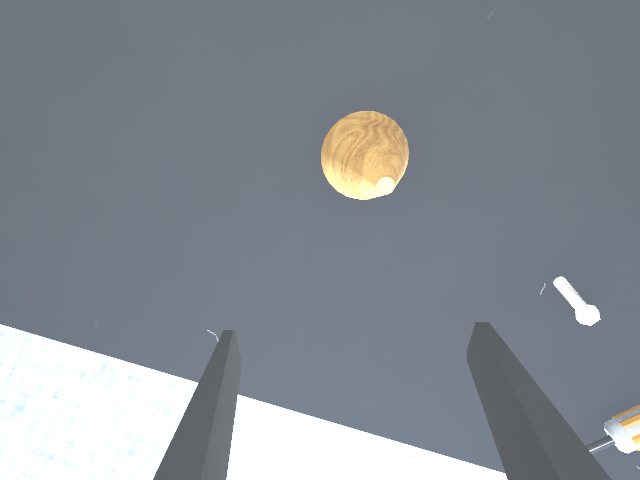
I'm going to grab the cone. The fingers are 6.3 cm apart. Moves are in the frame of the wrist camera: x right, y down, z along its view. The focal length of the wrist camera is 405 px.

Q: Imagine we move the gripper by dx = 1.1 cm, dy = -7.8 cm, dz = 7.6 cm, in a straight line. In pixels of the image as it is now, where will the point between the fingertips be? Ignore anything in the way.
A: [364, 129]

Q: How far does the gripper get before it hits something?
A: All the way
